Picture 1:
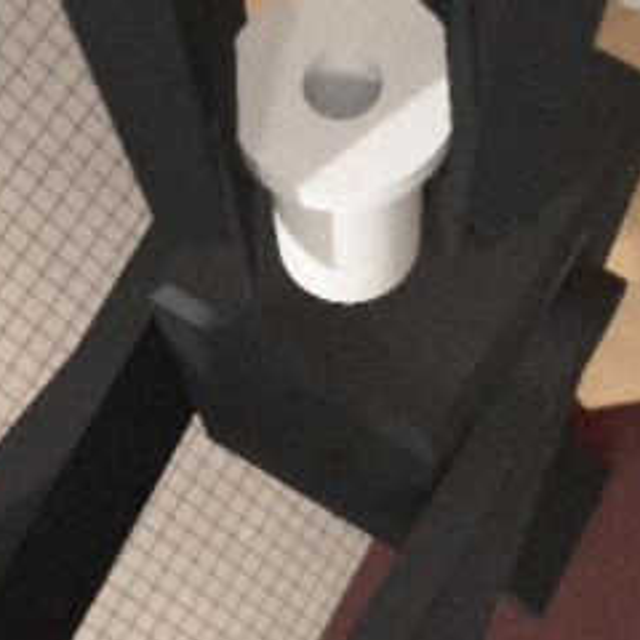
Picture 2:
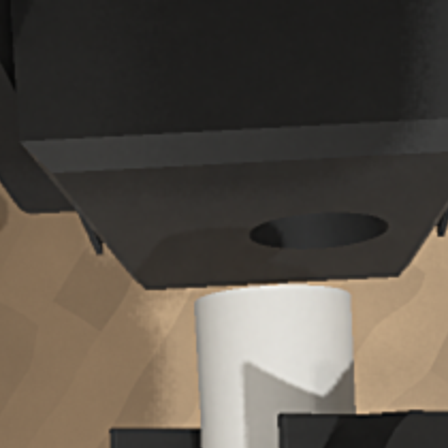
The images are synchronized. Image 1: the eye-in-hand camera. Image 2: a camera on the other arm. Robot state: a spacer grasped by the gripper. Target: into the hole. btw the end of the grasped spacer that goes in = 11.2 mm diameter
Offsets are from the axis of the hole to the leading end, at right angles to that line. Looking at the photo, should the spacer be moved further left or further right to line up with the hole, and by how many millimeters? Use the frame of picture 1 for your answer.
Further right, 1.8 mm
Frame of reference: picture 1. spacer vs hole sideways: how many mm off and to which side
1.8 mm, left
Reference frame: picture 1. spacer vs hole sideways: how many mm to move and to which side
1.8 mm, right
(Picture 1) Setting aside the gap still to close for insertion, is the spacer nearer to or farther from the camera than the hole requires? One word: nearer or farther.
nearer
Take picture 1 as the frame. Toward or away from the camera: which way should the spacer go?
Away from the camera
